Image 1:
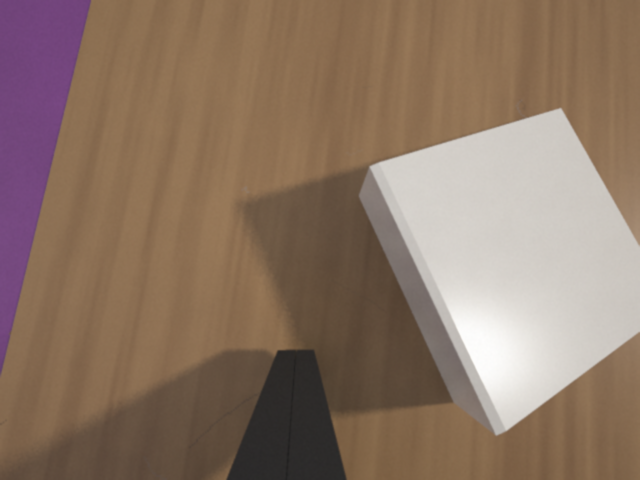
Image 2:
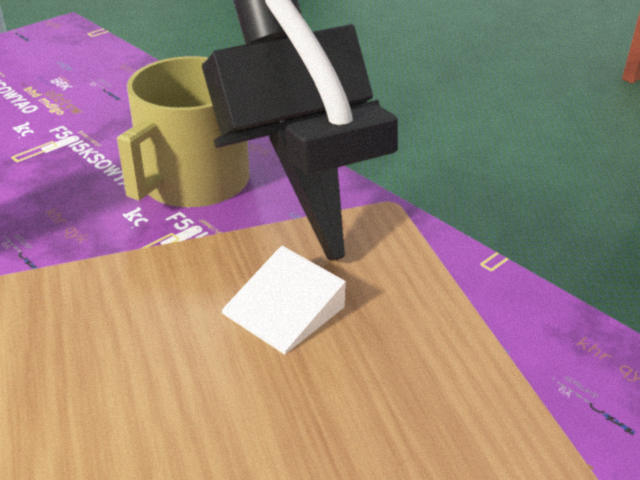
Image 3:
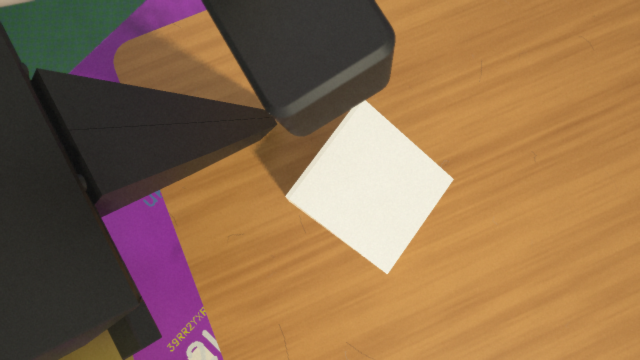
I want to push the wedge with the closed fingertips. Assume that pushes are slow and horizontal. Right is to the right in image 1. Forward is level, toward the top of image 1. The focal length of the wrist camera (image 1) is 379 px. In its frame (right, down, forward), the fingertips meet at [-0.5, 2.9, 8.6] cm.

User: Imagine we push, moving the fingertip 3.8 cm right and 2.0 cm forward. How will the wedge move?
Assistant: It slides along with almost no turn.
